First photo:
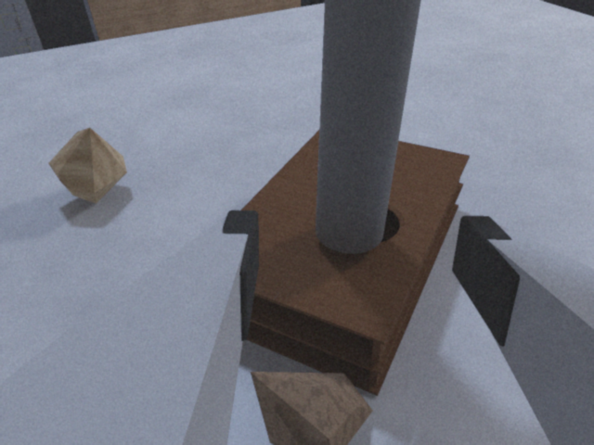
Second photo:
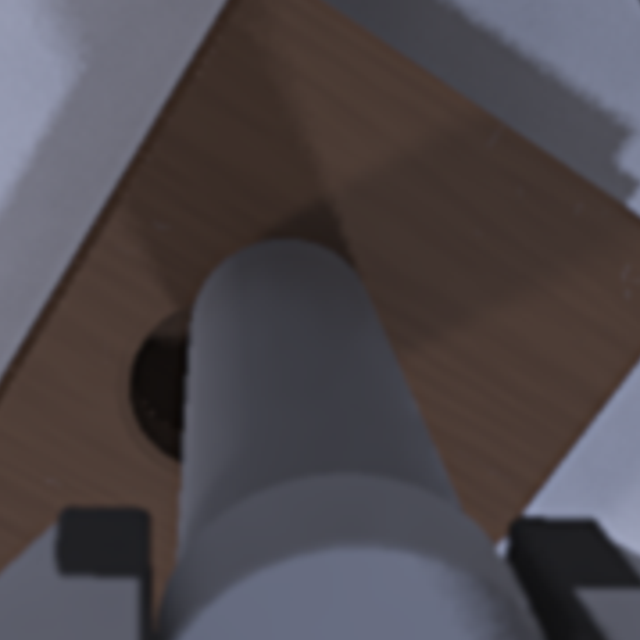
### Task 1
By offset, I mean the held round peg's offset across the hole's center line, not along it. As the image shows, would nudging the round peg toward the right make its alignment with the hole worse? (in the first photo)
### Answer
No

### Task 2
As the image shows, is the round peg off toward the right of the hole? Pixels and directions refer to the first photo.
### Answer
No

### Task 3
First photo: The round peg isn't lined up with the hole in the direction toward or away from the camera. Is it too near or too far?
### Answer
Too near

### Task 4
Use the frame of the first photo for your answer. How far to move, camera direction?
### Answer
13.0 mm away from the camera.

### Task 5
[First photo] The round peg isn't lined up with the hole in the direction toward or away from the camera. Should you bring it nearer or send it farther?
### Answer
Farther

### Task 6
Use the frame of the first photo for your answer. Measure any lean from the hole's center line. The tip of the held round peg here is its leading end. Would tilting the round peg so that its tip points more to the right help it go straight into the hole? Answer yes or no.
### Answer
yes

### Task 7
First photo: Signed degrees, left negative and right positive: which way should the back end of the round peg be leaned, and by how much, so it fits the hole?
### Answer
-3°
